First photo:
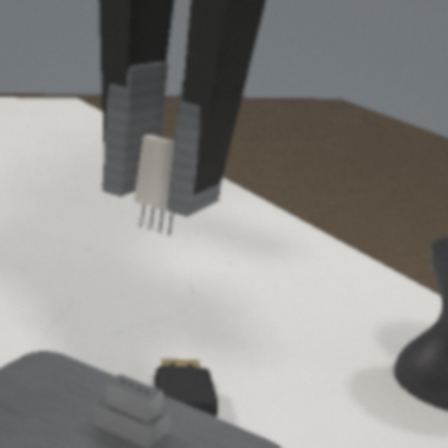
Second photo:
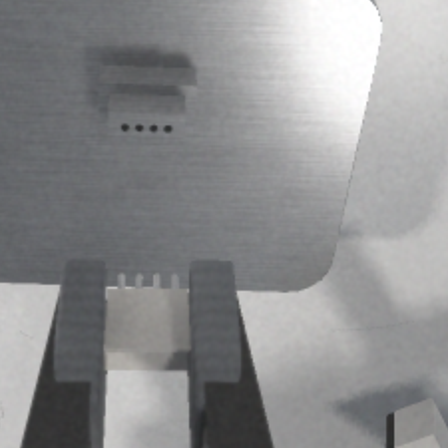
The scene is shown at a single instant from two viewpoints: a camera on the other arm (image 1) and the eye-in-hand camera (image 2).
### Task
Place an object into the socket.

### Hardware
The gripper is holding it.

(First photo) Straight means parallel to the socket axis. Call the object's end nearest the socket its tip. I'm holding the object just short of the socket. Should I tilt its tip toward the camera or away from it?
Away from the camera.

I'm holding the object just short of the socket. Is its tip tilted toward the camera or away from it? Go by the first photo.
Toward the camera.

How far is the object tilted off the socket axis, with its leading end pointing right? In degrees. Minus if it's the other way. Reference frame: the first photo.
-3

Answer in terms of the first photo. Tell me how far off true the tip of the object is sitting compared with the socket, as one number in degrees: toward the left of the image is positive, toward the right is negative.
3°

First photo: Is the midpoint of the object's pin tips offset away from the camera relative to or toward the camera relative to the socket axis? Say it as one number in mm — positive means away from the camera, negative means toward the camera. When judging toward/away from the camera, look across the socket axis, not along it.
0.5
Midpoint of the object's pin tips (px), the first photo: [154, 231]
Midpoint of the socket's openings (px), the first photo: [135, 386]
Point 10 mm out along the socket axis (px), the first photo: [138, 353]
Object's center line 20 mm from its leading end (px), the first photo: [168, 143]
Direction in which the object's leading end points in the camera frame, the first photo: [-0.19, 0.87, 0.45]
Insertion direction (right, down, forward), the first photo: [-0.14, 0.83, 0.55]
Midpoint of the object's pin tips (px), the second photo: [148, 276]
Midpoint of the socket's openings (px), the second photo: [146, 128]
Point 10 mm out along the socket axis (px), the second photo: [146, 159]
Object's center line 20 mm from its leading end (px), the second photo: [147, 359]
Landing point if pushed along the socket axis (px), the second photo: [148, 124]
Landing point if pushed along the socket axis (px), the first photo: [138, 385]
